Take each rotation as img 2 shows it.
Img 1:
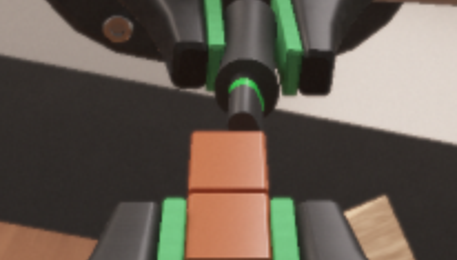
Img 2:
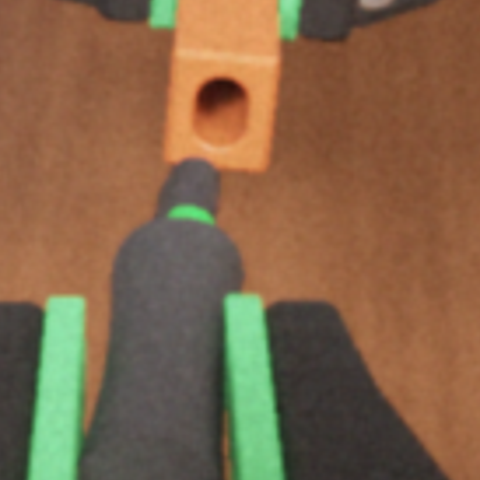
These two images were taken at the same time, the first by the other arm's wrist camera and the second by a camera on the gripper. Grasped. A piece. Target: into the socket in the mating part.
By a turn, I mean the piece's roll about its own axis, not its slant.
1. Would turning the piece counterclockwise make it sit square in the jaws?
yes
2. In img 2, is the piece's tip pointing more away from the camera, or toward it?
away
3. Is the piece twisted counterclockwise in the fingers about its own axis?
no
